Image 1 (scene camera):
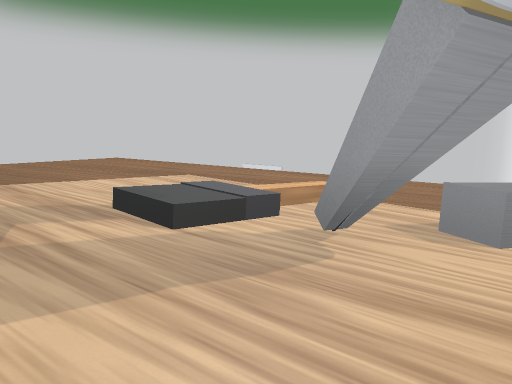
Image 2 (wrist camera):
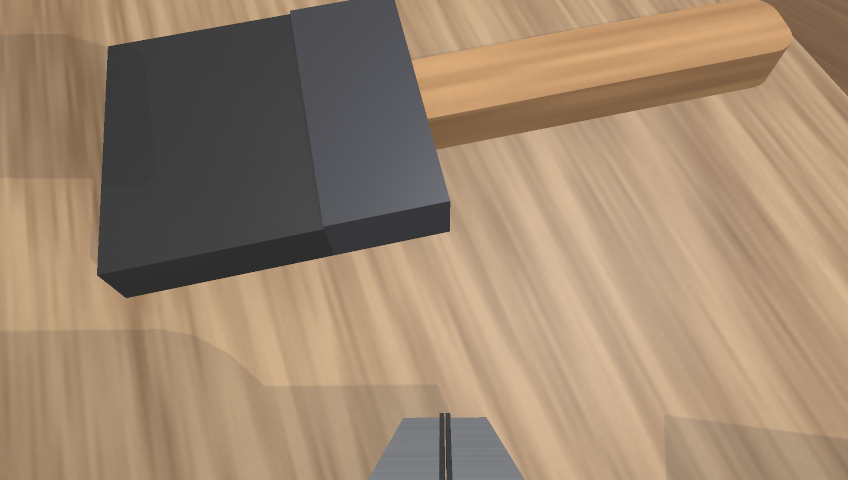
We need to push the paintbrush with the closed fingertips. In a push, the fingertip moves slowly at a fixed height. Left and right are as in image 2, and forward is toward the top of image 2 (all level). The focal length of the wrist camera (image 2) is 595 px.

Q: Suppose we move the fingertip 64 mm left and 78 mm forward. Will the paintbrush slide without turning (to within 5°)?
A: No.
